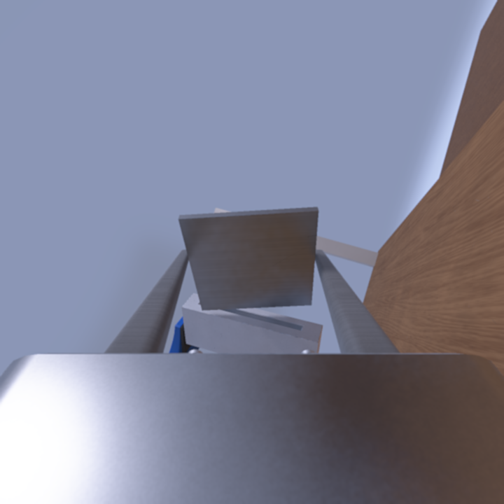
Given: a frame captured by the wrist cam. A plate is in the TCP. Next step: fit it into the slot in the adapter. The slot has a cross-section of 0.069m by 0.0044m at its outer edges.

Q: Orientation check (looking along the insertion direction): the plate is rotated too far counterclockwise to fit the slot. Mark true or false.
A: True

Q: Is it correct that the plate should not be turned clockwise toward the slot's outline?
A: No

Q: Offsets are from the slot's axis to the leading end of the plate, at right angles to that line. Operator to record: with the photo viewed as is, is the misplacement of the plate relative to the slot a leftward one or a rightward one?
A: Rightward

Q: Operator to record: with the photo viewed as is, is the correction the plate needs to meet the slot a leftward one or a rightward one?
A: Leftward

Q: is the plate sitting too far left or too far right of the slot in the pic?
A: too far right

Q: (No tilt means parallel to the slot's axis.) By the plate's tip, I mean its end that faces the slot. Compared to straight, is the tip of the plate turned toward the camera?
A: No

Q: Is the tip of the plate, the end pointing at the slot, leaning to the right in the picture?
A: Yes

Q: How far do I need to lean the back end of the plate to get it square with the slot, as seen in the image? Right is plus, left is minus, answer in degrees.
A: 4°
